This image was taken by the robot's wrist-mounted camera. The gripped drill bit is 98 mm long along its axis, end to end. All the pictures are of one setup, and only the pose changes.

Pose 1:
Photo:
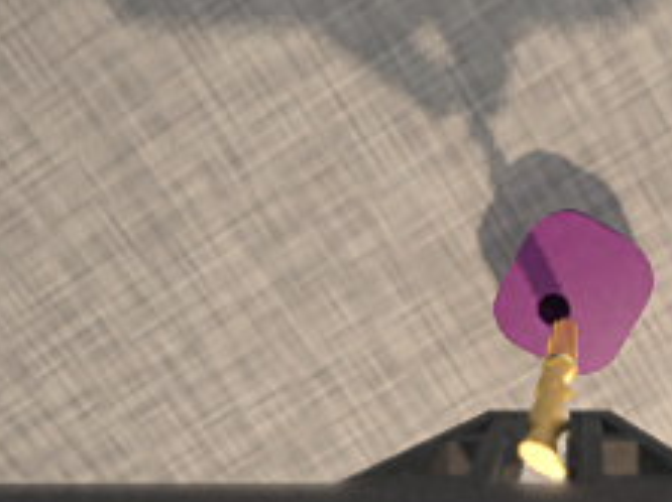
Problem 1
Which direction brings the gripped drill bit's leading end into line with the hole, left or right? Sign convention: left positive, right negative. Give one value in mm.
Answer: 3.8

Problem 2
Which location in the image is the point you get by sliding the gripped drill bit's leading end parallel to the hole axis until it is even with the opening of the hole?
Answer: (566, 326)

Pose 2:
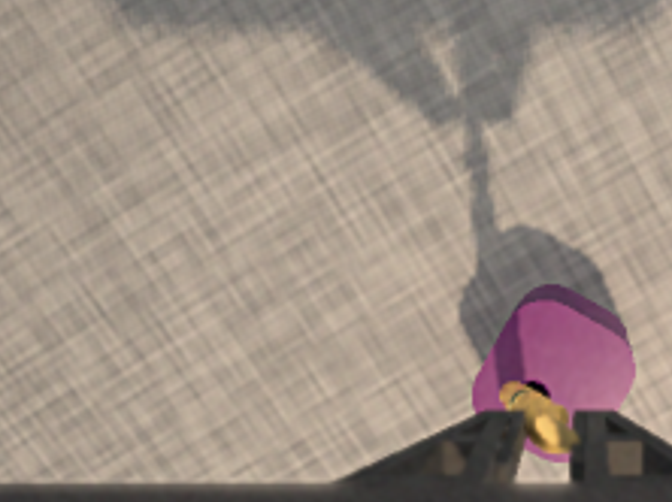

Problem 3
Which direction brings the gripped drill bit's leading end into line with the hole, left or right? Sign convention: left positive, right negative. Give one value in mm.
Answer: -5.3

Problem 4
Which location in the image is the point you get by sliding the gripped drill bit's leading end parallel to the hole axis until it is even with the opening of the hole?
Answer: (513, 394)

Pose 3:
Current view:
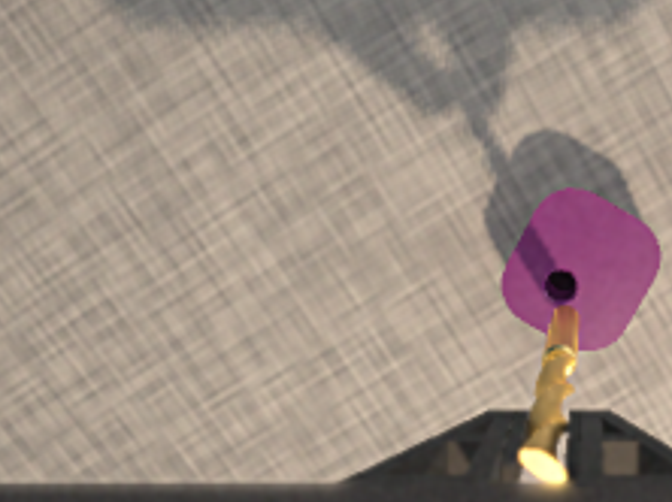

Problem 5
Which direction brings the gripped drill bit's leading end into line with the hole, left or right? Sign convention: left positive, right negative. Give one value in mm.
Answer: 1.8

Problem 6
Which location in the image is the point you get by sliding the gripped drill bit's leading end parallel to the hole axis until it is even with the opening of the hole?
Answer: (567, 311)

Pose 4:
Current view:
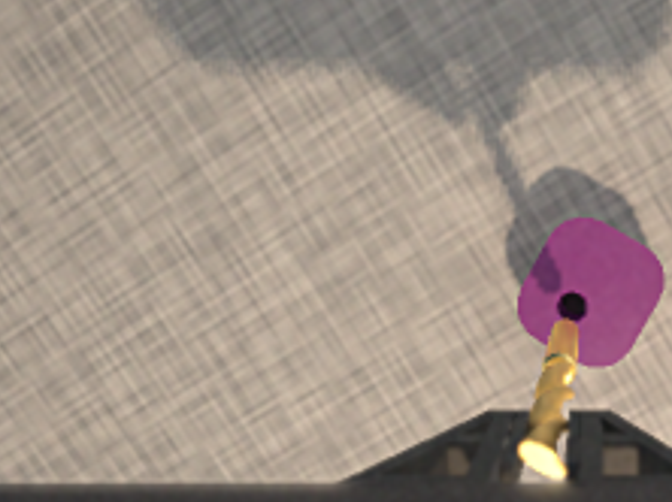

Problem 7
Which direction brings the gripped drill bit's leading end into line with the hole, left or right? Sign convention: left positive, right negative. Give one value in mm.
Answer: -0.1

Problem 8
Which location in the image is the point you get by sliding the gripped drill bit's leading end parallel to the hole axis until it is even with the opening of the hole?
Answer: (571, 322)

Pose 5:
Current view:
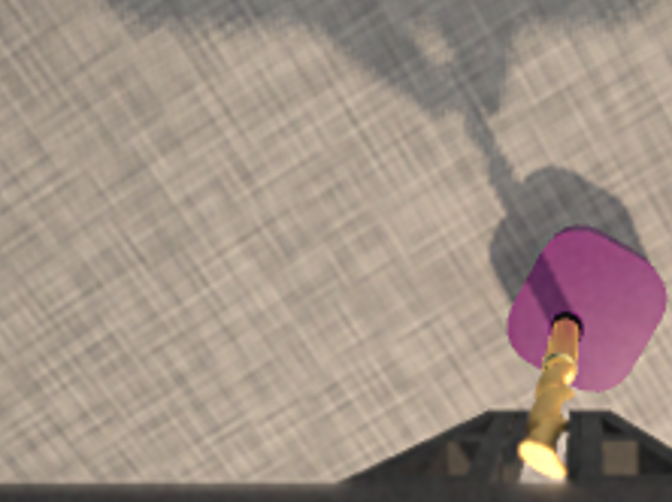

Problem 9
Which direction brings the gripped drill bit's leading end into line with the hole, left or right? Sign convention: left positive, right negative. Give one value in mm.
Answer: 0.0

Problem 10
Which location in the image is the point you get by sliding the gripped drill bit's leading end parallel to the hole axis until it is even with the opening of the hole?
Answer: (566, 327)
